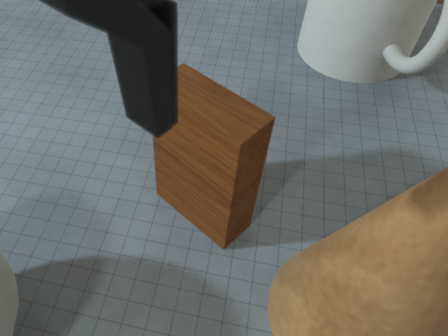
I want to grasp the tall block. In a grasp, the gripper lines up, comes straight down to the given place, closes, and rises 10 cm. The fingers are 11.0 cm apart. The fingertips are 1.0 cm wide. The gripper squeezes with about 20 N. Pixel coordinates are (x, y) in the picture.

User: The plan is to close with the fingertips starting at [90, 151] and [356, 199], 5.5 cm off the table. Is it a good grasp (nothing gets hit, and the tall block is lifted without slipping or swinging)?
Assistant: No
